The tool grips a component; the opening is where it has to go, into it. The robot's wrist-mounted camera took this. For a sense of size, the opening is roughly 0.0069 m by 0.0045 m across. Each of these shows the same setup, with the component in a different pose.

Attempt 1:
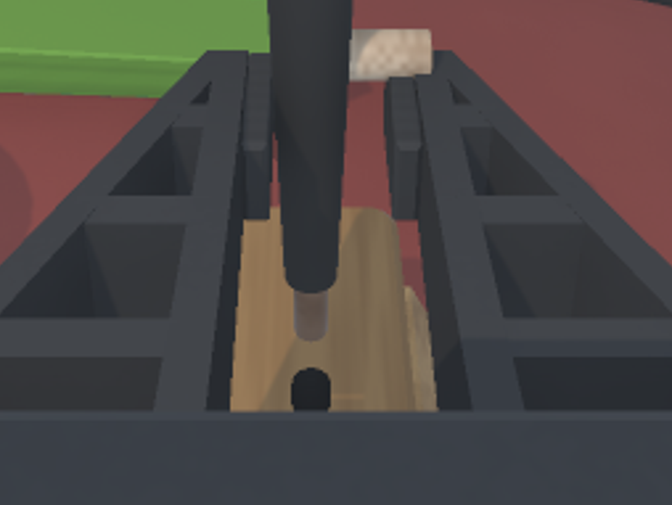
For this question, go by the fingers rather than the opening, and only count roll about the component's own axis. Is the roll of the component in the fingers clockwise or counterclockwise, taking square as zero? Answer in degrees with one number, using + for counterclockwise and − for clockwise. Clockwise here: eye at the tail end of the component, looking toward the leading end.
0

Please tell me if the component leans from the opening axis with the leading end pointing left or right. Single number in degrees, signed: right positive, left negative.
0

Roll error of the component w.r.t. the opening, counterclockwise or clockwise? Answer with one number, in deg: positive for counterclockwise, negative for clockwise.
0

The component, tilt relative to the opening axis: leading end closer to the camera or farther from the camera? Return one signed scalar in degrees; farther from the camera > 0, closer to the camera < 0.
0

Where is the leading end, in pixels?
(311, 320)

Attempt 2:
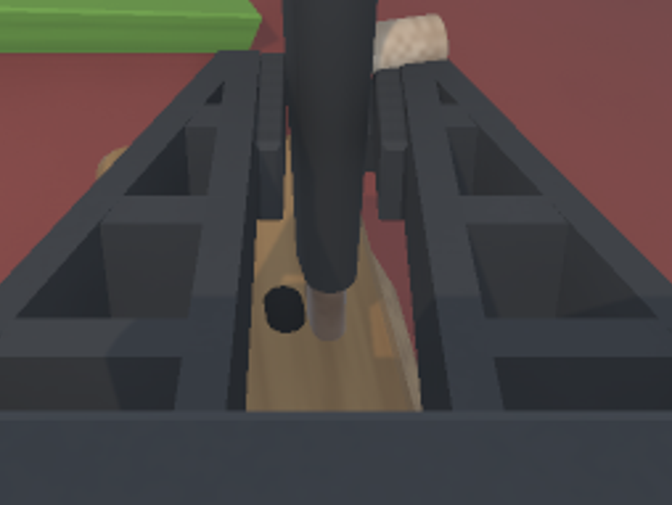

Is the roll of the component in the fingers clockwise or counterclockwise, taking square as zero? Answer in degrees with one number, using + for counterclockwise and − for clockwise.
14

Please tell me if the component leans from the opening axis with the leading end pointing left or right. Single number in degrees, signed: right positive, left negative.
2

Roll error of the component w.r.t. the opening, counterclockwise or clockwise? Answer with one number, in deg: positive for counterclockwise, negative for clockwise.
5

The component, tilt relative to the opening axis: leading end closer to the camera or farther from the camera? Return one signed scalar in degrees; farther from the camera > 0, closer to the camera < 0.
0

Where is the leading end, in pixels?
(325, 320)

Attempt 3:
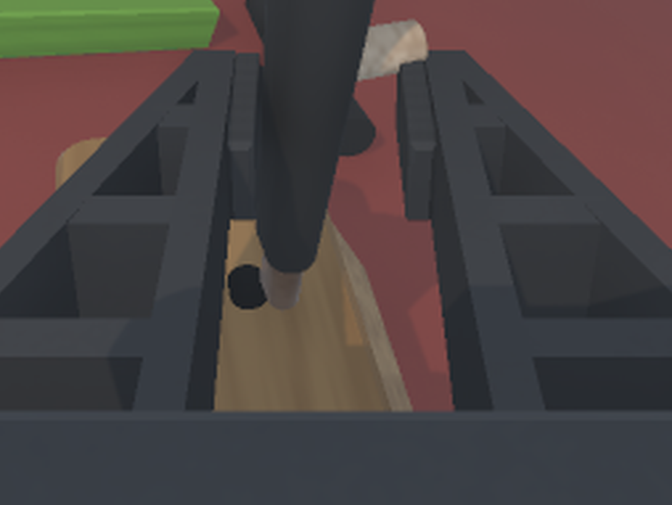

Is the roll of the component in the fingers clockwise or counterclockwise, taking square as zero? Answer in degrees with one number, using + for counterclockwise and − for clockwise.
20

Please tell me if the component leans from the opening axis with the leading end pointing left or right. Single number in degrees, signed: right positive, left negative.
-5

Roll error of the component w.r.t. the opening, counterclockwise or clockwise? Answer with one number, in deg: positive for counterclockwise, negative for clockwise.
8

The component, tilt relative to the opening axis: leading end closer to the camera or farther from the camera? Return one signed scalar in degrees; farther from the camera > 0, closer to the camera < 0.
9

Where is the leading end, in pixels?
(279, 288)

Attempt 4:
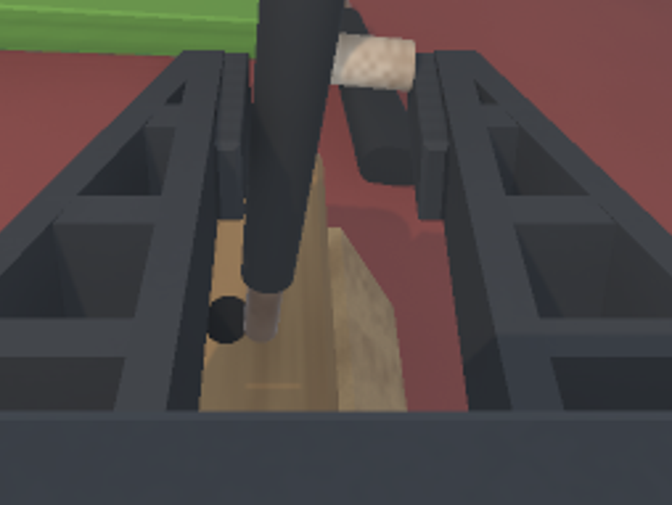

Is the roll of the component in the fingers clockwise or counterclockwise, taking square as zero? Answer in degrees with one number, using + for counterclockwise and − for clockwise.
0

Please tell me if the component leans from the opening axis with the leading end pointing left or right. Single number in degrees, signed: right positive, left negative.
-6

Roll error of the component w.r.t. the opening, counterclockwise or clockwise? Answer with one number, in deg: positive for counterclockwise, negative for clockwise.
-2

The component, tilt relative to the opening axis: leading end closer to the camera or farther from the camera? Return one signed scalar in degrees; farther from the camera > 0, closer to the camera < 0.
0

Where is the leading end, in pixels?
(260, 321)

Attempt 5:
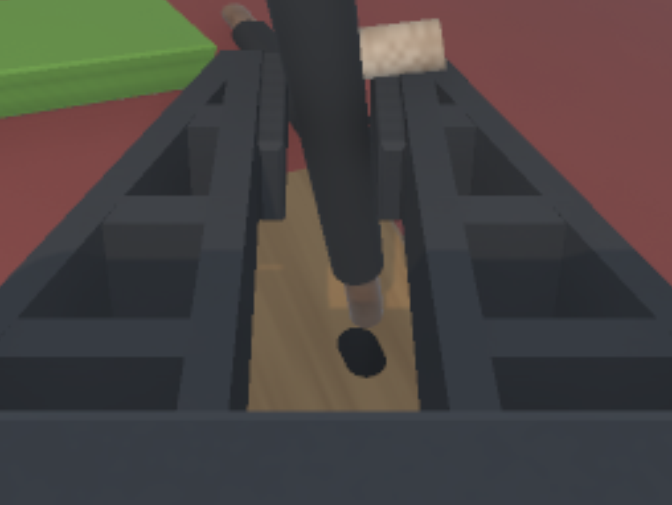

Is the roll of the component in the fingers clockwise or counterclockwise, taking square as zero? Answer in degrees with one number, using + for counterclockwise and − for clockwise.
1

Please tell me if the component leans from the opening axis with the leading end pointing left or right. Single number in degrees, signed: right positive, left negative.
8

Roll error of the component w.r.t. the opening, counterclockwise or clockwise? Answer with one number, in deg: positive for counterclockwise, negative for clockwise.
-19

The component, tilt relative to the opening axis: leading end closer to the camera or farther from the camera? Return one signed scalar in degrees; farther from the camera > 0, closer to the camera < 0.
4

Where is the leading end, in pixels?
(366, 306)

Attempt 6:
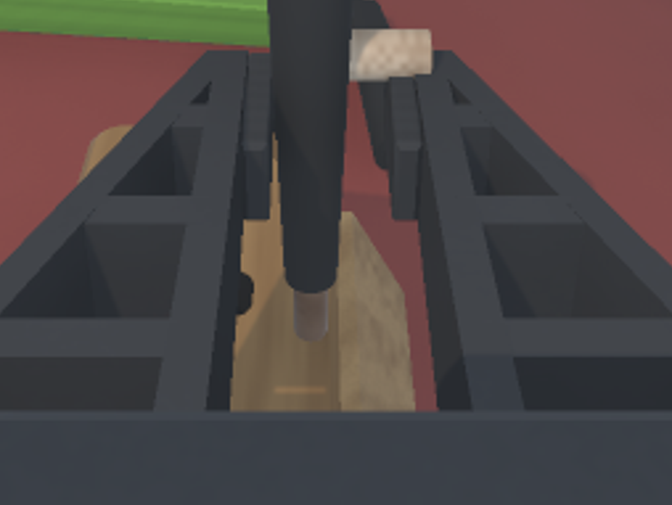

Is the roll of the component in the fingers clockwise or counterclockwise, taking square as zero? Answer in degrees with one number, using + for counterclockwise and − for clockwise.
0

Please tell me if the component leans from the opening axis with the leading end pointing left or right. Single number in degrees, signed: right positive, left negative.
0

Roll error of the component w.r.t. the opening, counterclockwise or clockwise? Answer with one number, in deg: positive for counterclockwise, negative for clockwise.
0

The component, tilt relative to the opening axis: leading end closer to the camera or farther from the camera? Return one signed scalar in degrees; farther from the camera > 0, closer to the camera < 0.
0

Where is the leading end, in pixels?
(311, 320)

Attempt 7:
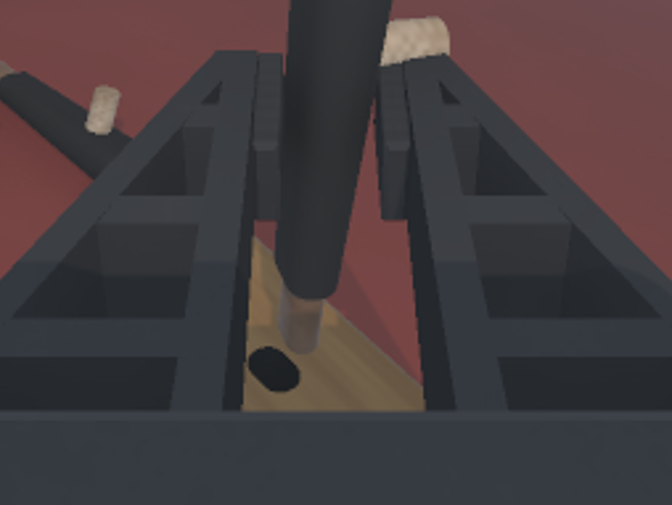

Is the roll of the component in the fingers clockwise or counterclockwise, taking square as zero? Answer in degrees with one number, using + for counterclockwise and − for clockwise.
20

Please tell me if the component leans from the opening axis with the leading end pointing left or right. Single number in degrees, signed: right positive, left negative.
-4

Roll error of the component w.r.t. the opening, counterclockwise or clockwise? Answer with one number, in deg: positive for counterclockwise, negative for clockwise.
-21

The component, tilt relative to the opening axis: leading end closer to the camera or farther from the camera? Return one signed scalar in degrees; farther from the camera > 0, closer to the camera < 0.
-3

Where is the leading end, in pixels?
(297, 334)
